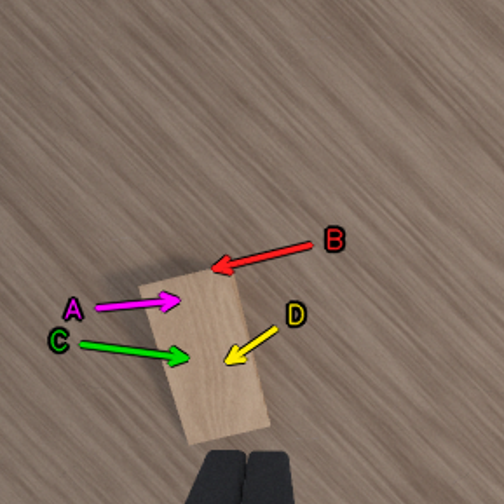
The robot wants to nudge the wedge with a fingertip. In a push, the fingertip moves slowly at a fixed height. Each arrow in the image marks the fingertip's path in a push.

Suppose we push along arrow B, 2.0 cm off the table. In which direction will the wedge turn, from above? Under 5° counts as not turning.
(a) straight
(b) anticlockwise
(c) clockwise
b
